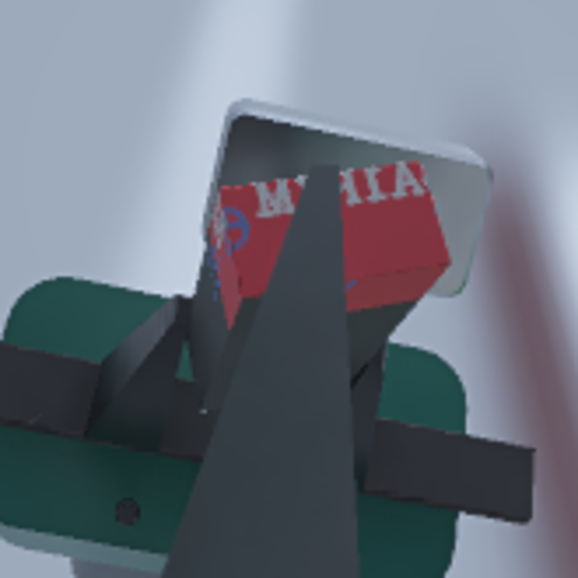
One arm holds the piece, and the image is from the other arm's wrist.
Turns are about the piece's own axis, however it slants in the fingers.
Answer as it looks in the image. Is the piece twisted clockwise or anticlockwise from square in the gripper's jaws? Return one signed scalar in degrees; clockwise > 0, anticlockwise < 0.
-22
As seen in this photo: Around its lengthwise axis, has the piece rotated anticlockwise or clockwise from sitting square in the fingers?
anticlockwise
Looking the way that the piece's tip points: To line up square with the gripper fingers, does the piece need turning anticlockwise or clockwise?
anticlockwise
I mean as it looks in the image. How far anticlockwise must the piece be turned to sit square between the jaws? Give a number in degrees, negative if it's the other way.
-22
